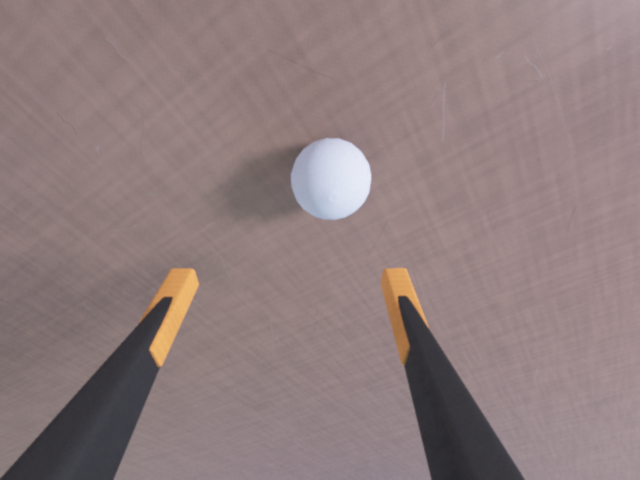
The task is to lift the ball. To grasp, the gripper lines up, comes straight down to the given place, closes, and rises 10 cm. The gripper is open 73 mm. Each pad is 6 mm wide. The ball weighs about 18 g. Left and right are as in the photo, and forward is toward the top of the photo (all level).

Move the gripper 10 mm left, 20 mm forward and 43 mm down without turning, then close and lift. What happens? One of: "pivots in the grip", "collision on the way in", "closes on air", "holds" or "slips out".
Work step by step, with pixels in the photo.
Open fingertips: (194, 184) and (348, 185)
Their height above the table: 22 mm
Way in: a finger hits the ball at (353, 193).
Answer: collision on the way in

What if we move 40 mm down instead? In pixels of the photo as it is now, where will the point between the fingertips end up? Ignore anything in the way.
(295, 223)

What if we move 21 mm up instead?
(285, 319)

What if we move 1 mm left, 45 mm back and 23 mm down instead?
(295, 309)

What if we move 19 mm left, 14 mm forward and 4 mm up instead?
(233, 256)

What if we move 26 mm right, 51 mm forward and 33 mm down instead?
(355, 122)

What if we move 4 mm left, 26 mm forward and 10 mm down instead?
(276, 207)

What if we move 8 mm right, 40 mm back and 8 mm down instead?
(311, 326)

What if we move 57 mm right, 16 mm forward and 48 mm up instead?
(513, 360)
